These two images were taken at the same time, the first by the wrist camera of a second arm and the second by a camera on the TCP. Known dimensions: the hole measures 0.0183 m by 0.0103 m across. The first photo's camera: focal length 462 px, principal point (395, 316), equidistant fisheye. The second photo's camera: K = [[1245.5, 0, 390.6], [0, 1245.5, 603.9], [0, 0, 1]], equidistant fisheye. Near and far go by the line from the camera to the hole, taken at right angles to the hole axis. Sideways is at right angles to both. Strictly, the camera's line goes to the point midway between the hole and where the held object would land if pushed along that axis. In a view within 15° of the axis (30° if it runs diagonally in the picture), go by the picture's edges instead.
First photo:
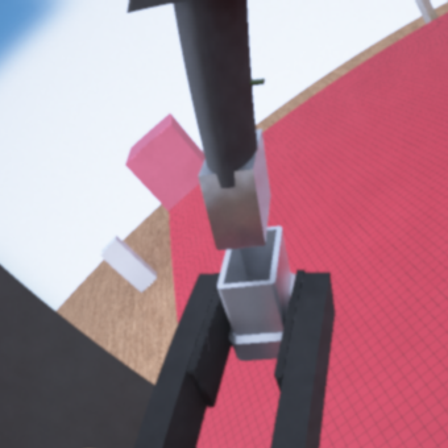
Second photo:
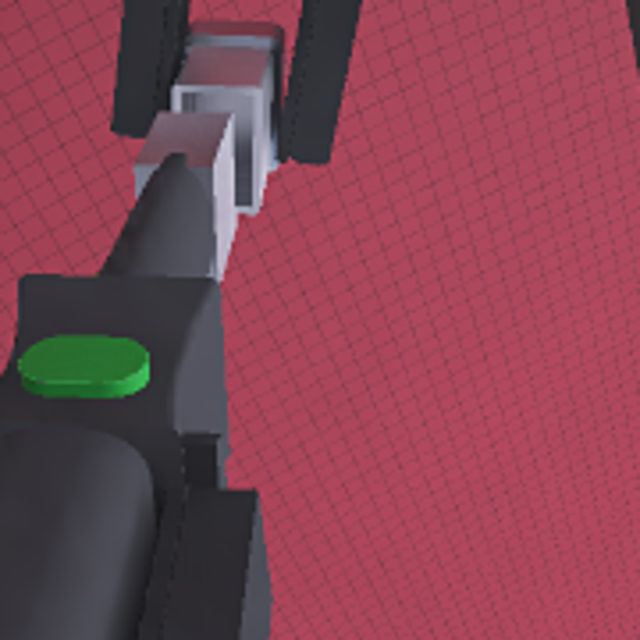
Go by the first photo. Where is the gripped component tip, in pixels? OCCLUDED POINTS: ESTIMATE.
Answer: (245, 223)
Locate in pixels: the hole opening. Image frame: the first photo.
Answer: (251, 255)
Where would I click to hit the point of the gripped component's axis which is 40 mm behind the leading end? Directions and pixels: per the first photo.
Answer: (215, 30)
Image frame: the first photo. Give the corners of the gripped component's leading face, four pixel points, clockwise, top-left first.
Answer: (229, 204), (270, 199), (265, 245), (218, 250)
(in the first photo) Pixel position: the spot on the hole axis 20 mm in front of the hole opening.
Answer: (232, 177)
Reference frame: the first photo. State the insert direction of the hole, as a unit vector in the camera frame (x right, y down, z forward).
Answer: [0.00, 0.69, 0.73]
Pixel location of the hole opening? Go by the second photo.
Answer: (217, 150)
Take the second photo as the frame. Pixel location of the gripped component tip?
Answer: (199, 167)
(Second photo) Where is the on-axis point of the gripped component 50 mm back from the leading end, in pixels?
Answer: (122, 387)
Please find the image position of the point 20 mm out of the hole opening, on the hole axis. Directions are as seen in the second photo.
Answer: (198, 218)
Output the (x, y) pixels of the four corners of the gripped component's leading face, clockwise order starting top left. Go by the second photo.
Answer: (162, 112), (231, 112), (235, 221), (169, 220)
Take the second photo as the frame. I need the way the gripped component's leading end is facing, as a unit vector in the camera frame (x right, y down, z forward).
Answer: [0.04, -0.73, 0.68]
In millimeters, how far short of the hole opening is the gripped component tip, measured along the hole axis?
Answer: 10.3 mm
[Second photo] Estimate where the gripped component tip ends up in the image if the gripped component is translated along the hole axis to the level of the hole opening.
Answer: (209, 135)
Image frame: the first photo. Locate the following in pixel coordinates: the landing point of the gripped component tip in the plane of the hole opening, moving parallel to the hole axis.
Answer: (254, 261)
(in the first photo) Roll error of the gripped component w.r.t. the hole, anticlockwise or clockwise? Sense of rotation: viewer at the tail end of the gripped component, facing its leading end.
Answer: anticlockwise
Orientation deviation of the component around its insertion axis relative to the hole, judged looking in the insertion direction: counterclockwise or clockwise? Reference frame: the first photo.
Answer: counterclockwise
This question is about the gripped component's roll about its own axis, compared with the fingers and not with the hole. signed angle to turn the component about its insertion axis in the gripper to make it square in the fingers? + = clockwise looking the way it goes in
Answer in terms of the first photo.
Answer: -4°
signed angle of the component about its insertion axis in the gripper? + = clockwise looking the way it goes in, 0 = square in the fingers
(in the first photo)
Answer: +4°
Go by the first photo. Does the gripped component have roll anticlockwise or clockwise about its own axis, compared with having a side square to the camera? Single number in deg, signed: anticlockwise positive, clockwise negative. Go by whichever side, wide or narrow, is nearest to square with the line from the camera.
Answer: -12
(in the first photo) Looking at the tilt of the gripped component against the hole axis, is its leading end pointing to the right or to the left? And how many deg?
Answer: left, 2°
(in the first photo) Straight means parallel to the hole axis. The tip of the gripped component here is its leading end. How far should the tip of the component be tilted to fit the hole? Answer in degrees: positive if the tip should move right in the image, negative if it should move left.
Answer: +2°
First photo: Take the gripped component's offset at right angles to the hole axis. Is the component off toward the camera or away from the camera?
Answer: toward the camera
